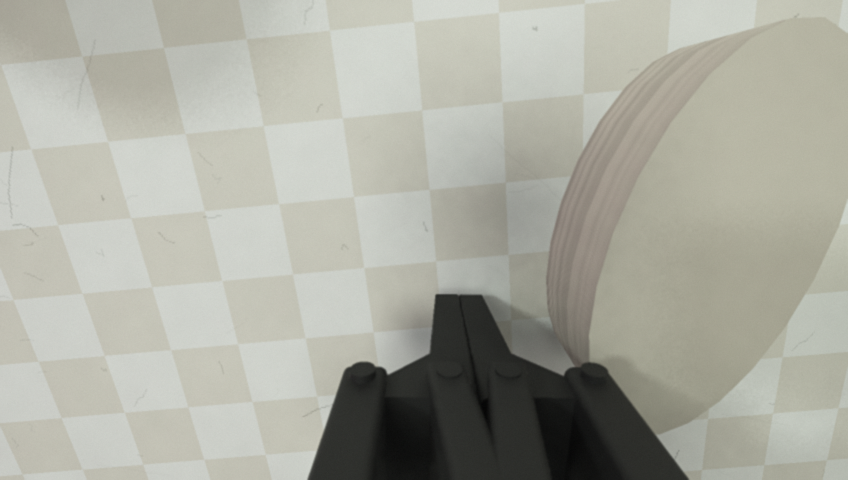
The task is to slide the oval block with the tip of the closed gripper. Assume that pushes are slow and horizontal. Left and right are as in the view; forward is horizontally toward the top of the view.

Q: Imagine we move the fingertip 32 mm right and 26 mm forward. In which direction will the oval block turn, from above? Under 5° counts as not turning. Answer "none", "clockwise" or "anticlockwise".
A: none
